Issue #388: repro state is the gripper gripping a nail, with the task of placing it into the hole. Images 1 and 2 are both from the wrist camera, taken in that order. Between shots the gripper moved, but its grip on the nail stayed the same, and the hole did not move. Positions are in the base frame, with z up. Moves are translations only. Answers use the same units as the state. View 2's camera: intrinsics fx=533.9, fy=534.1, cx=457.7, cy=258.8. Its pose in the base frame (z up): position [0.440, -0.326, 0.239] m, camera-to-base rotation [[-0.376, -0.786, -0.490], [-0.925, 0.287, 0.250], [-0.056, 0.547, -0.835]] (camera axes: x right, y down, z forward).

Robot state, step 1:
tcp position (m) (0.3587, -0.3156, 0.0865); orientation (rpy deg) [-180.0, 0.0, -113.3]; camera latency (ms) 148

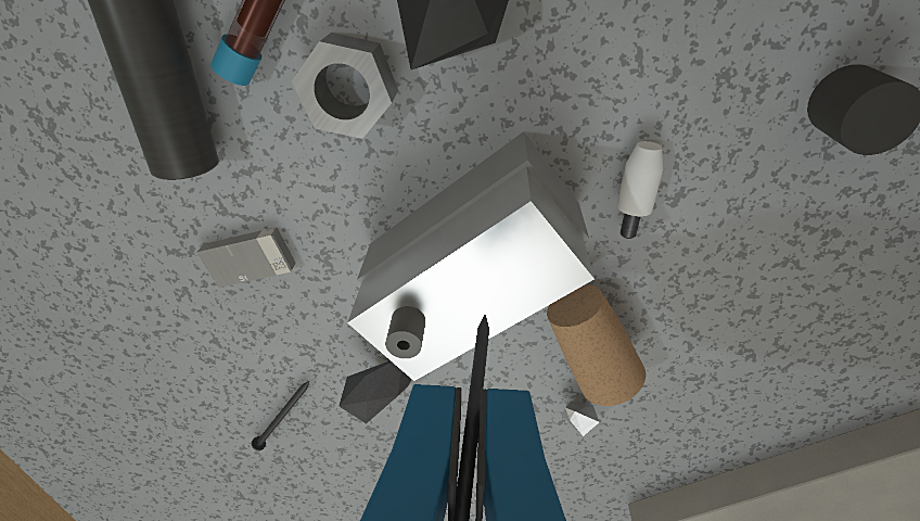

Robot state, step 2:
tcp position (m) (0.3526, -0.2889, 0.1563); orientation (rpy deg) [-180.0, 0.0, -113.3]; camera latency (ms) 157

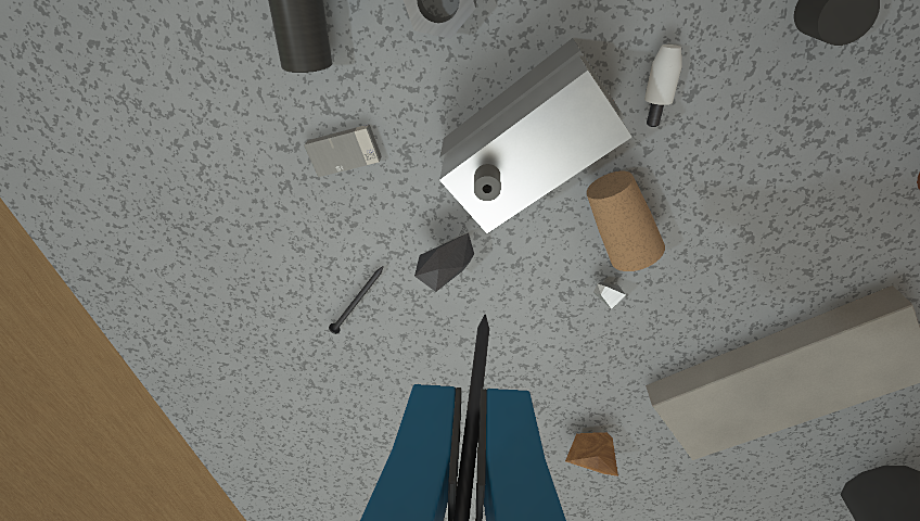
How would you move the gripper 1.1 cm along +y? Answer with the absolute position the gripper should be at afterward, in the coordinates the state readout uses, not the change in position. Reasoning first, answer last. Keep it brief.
Now at (0.3526, -0.2889, 0.1563)
Move by (0.0000, 0.0110, 0.0000)
x: 0.3526 + 0.0000 = 0.3526
y: -0.2889 + 0.0110 = -0.2779
z: 0.1563 + 0.0000 = 0.1563
=> (0.3526, -0.2779, 0.1563)
